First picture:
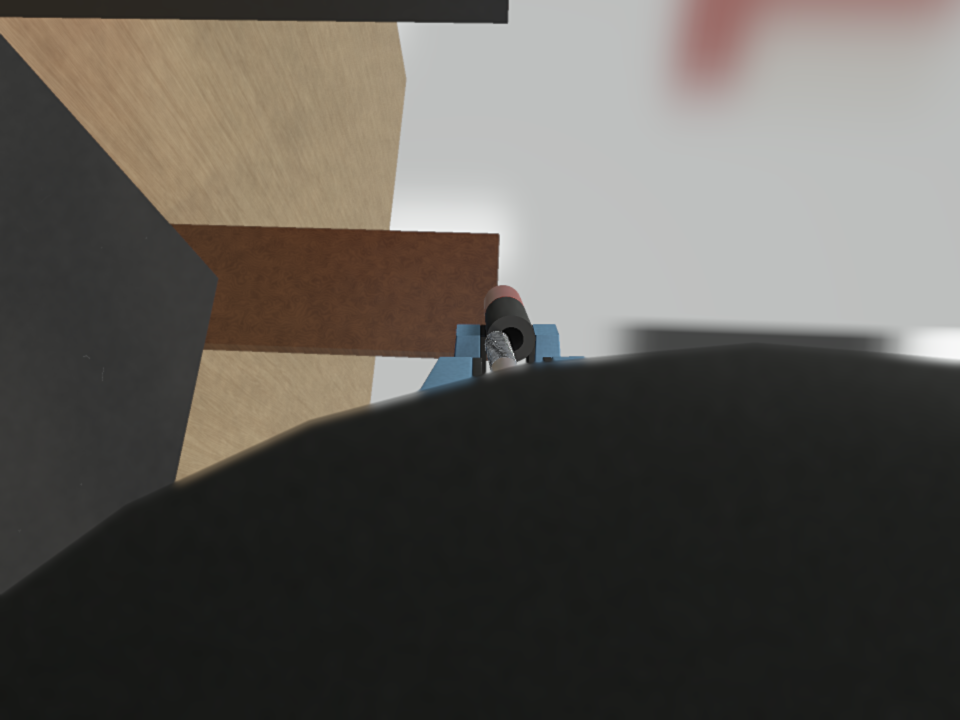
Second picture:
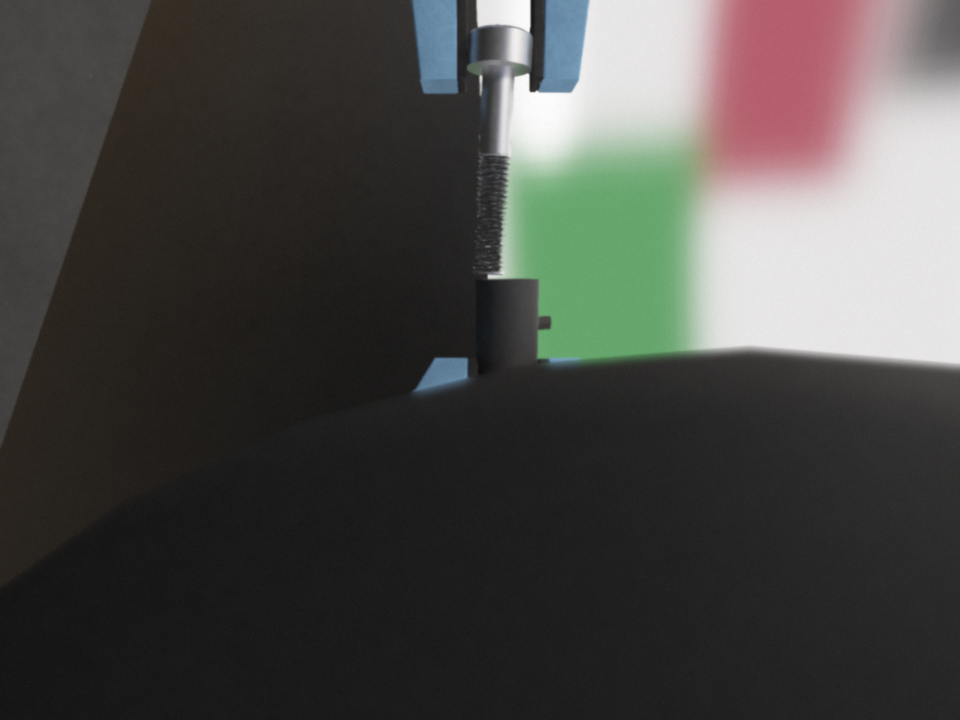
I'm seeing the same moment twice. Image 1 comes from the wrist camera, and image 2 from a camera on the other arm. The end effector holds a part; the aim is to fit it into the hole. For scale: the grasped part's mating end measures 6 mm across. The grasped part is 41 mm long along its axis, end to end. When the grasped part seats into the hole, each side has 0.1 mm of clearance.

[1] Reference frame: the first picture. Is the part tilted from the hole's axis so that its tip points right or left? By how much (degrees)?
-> left, 3 degrees
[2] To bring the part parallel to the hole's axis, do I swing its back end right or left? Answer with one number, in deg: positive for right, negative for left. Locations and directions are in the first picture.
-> -3
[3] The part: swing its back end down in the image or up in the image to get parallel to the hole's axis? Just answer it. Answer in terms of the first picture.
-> up
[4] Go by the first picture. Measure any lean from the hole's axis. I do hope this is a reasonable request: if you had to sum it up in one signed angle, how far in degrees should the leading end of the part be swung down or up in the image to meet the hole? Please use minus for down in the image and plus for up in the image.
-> -2°
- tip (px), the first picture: [496, 342]
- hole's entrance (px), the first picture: [510, 339]
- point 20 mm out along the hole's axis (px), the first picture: [516, 362]
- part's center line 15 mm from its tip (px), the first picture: [502, 361]
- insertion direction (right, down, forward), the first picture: [0.01, -0.28, 0.96]
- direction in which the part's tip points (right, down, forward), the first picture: [-0.04, -0.32, 0.95]
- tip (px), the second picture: [488, 273]
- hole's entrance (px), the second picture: [507, 279]
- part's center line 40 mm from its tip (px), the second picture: [500, 41]
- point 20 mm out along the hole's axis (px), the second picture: [508, 168]
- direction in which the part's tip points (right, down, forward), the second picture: [-0.05, 0.98, 0.20]
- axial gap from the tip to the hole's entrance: 1.0 mm
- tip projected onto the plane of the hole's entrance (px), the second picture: [488, 279]
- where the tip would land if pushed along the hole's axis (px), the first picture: [496, 341]
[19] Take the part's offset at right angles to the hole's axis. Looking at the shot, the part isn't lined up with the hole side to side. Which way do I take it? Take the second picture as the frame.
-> Right
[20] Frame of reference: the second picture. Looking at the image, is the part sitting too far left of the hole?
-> Yes
